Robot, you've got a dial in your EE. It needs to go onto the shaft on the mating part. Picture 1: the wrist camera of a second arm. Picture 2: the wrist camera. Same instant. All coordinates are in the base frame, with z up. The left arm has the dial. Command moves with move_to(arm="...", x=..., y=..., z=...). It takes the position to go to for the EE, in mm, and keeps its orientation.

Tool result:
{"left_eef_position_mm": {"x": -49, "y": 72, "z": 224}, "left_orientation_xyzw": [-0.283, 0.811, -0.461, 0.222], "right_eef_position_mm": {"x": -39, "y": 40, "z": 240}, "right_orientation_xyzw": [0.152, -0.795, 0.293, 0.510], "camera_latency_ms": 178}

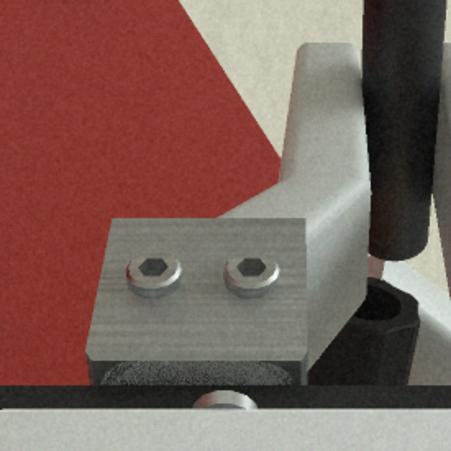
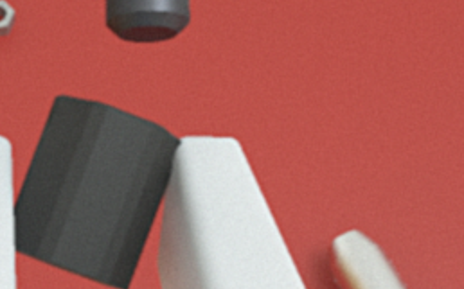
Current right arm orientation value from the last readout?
[0.152, -0.795, 0.293, 0.510]
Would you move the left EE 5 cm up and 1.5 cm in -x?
move_to(arm="left", x=-64, y=72, z=274)
